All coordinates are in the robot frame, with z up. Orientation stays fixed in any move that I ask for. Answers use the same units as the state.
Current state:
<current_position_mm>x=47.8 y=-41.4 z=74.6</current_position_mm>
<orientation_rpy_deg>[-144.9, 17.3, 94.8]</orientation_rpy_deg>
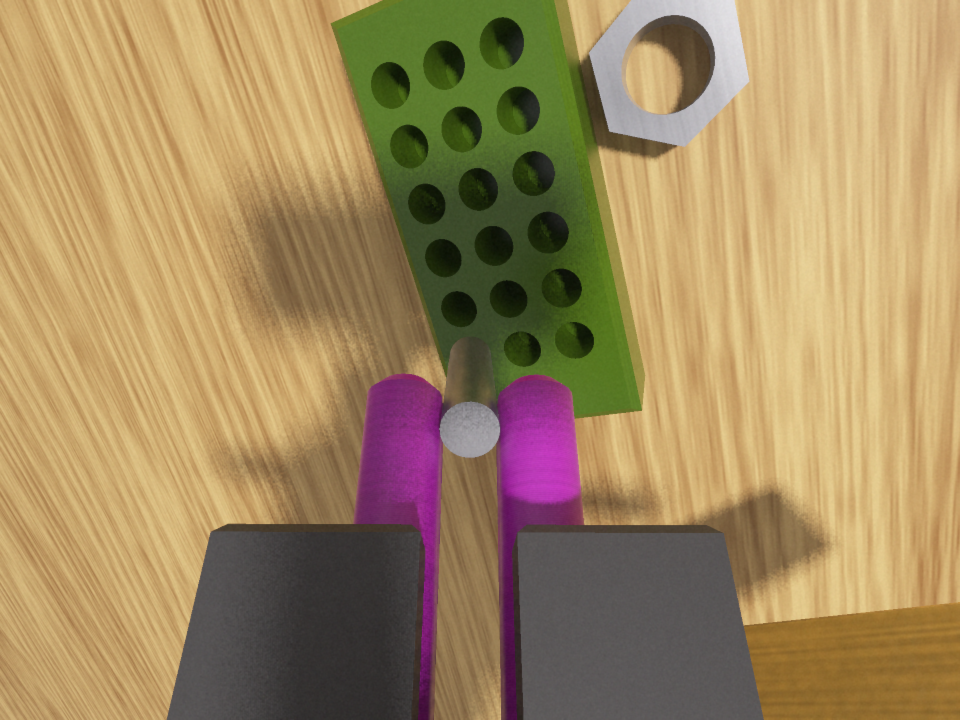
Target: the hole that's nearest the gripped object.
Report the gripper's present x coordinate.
47.8
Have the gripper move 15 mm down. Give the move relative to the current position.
x=0.0 y=0.0 z=-15.0
